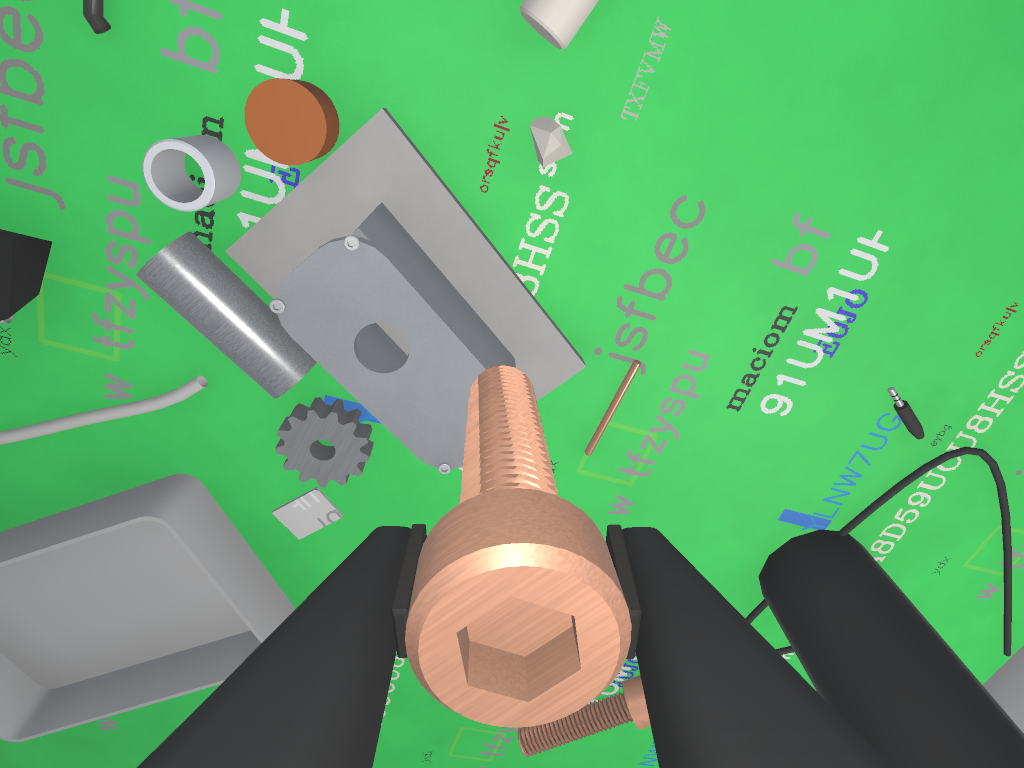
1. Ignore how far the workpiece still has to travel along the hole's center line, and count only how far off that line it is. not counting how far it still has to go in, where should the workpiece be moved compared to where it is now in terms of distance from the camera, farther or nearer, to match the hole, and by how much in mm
farther, 11.0 mm
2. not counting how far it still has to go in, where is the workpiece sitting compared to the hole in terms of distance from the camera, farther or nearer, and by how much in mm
nearer, 11.0 mm
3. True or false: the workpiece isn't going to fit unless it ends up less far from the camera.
False
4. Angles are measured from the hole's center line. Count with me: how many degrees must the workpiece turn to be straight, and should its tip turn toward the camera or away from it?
8 degrees, toward the camera.
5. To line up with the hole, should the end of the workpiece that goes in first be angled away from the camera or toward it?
toward
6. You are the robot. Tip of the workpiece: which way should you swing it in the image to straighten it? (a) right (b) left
b
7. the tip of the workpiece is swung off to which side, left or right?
right
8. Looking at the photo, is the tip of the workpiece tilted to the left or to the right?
To the right.
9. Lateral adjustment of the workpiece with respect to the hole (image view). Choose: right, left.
Left
